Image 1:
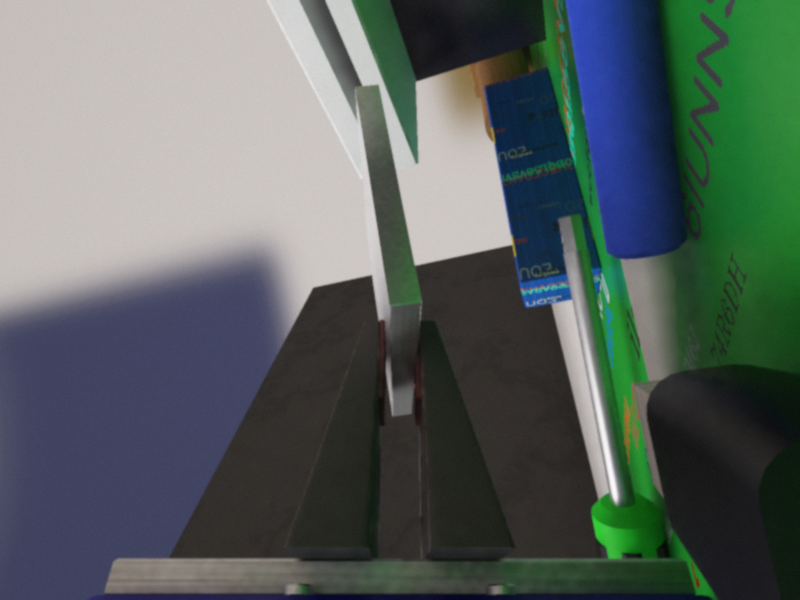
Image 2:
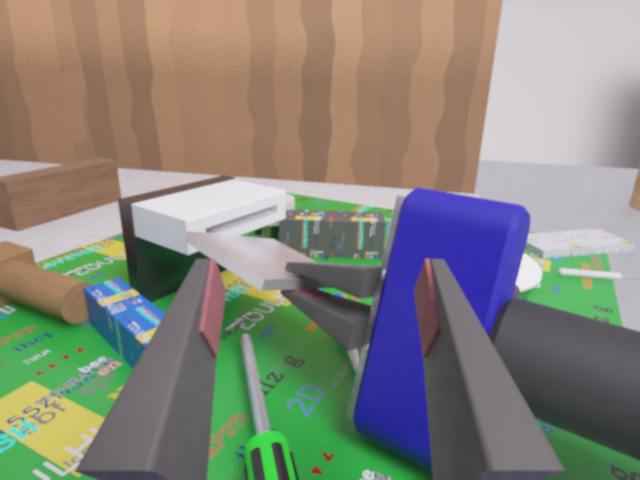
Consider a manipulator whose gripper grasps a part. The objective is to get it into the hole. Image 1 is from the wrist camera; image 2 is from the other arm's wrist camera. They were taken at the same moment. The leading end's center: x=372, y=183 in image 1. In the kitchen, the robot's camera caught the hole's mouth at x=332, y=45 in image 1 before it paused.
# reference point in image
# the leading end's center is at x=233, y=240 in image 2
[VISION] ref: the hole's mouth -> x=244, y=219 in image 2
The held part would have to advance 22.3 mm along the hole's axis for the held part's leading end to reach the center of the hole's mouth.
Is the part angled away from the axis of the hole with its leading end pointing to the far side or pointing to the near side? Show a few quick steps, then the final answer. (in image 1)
If it were straight, the part would be seen about 42° from end-on
It's seen about 46° from end-on
Its back end leans 46 - 42 = 4° to the far side, so its leading end points to the near side
Answer: near side
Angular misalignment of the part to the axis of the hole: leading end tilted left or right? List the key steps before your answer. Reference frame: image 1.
Leading end at x=372, y=183
50 mm back along its center line: x=395, y=323
If it were straight, that would be at x=366, y=318
The difference has a component of 30.6 px right
At about 3.88 px/mm, that's 30.6 / 3.88 = 7.9 mm
Its back end leans asin(7.9 / 50) = 9° that way, so its leading end points left
Answer: left
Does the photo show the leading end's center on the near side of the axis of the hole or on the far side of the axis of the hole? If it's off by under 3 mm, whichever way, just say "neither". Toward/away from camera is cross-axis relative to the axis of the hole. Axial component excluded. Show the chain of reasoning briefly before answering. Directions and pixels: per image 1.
Image 1: leading end at x=372, y=183, hole at x=332, y=45
Image 2: leading end at x=233, y=240, hole at x=244, y=219
Let g be the gap along the axis, d the offset away from image 1's camera, and s the offset to the right in image 1
s ≈ 15.4 mm
In image 1 it looks 34.7 mm out along the axis: 0.47 g + 0.88 d - 0.09 s = 34.7
In image 2 it looks -3.5 mm out along the axis: 0.74 g - 0.67 d - 0.04 s = -3.5
Solving: g = 22.4 mm, d = 29.0 mm
Answer: far side
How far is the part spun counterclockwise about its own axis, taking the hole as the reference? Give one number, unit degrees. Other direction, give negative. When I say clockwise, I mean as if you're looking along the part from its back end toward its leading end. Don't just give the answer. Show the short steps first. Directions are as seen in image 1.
Across its leading end, its midline runs from x=363, y=184 to x=382, y=182
Matched to the hole, that would run from x=363, y=186 to x=381, y=179
So it's rolled about 19° clockwise
Answer: -19
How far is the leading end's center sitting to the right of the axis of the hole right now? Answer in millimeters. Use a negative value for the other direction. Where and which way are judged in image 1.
15.4
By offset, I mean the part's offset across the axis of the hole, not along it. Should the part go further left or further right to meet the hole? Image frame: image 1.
left
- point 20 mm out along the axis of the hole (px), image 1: x=326, y=85
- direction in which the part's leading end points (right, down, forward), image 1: [-0.15, -0.85, 0.50]
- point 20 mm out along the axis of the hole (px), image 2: x=266, y=225
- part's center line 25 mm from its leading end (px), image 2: x=260, y=255
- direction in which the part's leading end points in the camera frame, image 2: [-0.73, -0.36, 0.58]
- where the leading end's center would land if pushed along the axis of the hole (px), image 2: x=208, y=232
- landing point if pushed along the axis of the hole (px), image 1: x=374, y=138
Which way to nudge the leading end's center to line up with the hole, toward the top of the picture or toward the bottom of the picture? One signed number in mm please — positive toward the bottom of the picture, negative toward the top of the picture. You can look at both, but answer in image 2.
-14.6
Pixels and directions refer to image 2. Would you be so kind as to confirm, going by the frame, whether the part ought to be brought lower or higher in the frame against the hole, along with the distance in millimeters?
Higher, 14.6 mm
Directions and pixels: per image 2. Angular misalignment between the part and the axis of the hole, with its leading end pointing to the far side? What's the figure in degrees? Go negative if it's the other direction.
3
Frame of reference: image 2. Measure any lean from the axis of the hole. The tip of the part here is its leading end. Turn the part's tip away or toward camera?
toward
